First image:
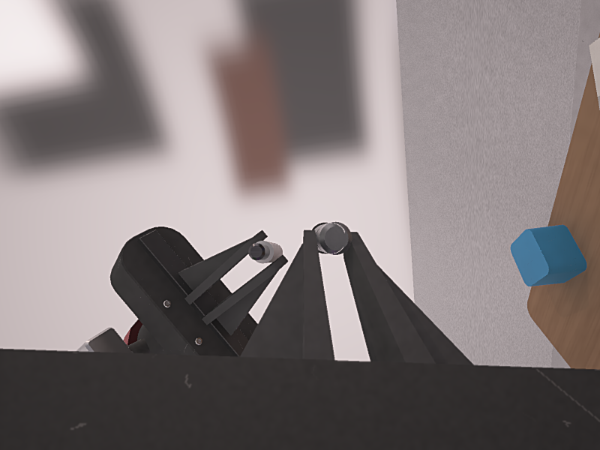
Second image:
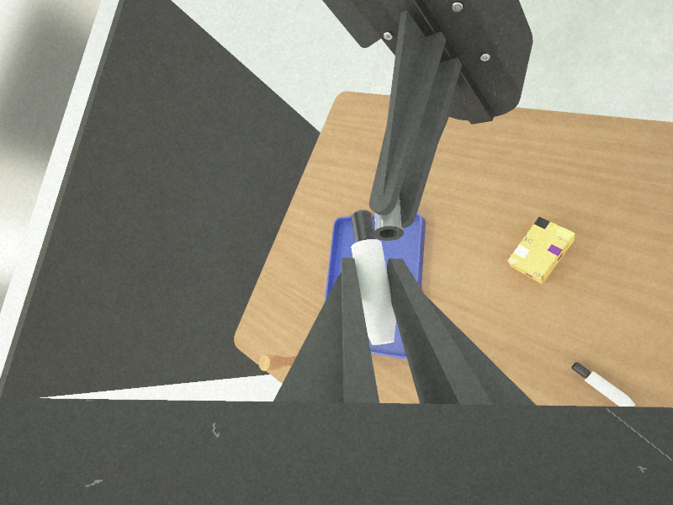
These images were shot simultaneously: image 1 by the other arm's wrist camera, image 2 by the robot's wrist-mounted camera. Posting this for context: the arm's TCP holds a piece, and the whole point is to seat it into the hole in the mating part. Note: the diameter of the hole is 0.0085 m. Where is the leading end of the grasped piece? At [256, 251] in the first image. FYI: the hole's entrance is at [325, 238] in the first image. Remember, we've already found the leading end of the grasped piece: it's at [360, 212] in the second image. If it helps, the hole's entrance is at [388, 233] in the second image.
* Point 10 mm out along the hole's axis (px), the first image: [321, 238]
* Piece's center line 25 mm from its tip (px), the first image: [266, 252]
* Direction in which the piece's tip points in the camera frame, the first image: [-0.10, -0.10, -0.99]
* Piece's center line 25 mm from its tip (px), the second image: [371, 272]
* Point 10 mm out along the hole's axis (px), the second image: [389, 252]
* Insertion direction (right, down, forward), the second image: [0.03, -0.90, 0.44]
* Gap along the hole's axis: 7 mm
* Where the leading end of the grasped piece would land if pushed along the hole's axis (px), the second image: [360, 198]
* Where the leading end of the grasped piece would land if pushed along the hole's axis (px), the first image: [255, 252]
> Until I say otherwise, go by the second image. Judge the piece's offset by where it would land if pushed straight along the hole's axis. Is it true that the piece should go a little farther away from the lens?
Yes
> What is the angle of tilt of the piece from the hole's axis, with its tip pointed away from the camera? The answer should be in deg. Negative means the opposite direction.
-7
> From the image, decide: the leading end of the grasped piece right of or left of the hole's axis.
Left
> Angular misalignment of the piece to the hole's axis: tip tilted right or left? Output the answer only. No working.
Left
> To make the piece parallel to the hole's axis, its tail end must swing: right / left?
Left
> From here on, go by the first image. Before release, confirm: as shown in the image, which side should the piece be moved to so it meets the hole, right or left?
Right
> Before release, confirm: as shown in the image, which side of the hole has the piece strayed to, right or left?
Left
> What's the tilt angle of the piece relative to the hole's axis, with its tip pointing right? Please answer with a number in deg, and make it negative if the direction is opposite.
-10
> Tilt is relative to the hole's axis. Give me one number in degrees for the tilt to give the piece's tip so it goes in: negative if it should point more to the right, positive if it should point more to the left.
-10°
